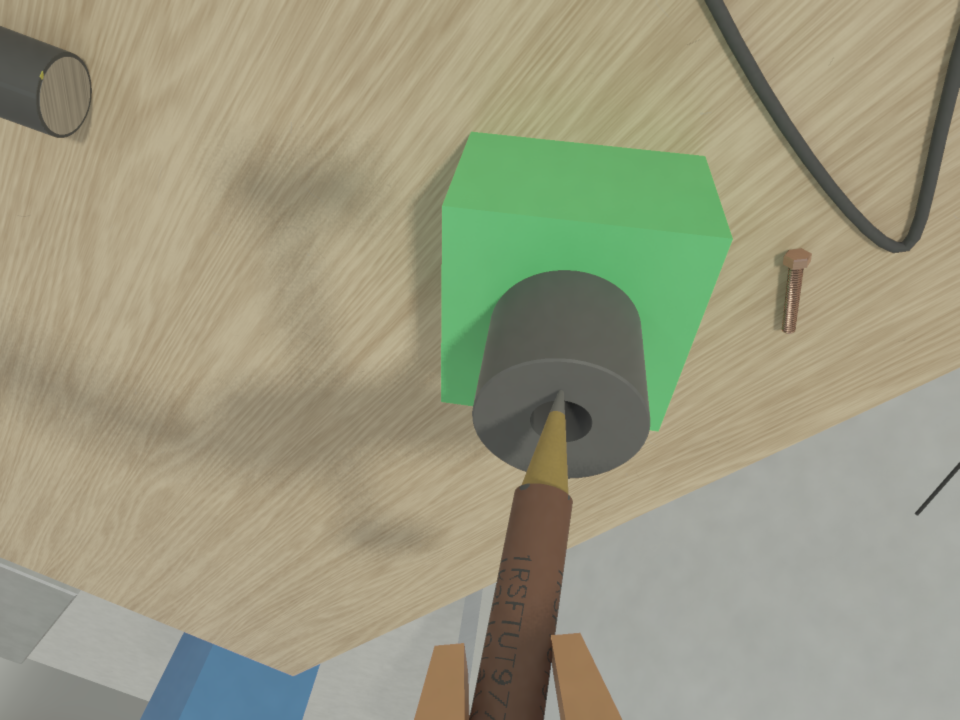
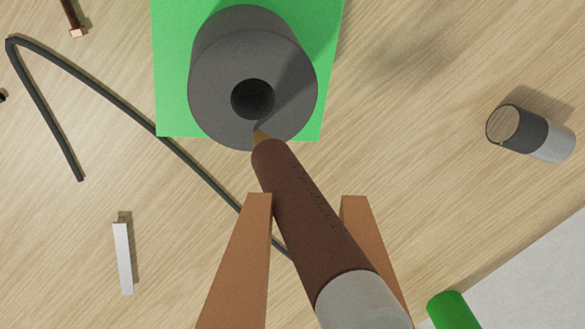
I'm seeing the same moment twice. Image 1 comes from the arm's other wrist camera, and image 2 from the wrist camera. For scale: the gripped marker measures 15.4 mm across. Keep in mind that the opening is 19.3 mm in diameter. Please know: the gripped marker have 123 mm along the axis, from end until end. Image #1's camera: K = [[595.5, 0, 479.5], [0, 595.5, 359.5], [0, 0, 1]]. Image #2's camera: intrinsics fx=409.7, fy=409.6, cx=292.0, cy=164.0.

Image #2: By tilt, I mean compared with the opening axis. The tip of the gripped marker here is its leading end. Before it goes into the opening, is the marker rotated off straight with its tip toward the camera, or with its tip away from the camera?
It's rotated with its tip away from the camera.
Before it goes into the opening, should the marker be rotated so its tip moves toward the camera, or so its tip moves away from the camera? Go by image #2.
It should be rotated so its tip moves toward the camera.
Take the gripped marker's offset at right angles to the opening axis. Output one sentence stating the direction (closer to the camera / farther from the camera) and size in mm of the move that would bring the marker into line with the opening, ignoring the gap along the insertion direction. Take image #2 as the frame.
Move it 13.6 mm closer to the camera.
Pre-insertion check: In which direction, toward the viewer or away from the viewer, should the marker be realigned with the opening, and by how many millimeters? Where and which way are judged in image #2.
Toward the viewer, 13.6 mm
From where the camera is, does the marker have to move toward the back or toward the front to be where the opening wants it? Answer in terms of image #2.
front
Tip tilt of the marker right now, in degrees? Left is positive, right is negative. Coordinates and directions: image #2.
+6°
